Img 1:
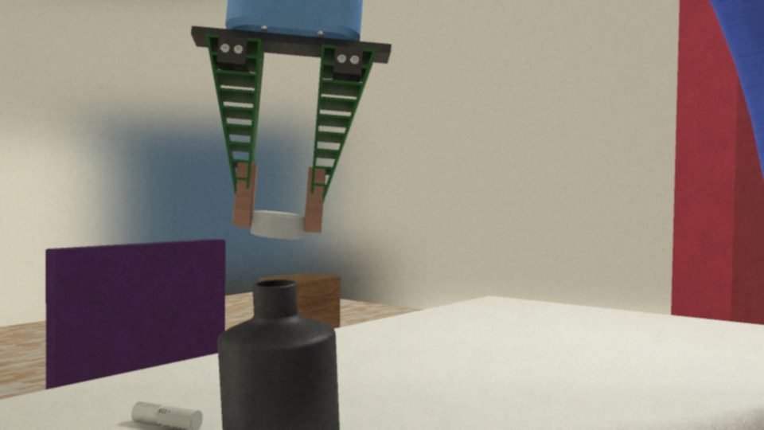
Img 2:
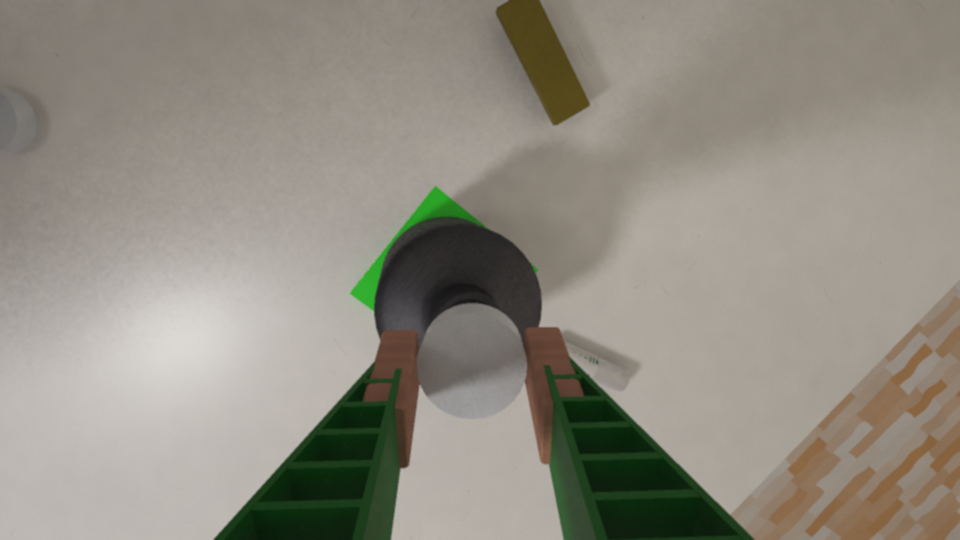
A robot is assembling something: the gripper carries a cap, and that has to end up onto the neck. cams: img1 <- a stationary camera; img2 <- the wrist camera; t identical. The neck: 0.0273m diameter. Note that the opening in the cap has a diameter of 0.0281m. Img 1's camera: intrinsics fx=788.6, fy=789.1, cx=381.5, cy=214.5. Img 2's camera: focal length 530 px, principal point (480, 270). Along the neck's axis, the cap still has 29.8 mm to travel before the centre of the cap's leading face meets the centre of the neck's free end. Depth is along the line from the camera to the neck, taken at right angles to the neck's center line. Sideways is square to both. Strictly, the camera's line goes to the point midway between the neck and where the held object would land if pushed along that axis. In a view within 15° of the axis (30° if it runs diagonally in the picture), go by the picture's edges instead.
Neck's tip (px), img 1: (274, 283)
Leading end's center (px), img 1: (276, 235)
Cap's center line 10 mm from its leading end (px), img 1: (278, 219)
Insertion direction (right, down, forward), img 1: [0.03, 0.99, 0.10]
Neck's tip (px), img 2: (469, 328)
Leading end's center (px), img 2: (472, 352)
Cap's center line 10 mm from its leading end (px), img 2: (471, 363)
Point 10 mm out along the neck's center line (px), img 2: (473, 335)
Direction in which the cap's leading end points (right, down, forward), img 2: [0.01, -0.16, 0.99]
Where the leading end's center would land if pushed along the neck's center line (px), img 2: (462, 328)
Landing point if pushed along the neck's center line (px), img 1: (279, 283)

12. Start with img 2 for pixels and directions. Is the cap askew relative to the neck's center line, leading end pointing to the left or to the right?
Right

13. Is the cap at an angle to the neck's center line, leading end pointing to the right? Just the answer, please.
Yes

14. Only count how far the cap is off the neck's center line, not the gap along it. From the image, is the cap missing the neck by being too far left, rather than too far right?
Yes

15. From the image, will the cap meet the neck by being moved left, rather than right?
No
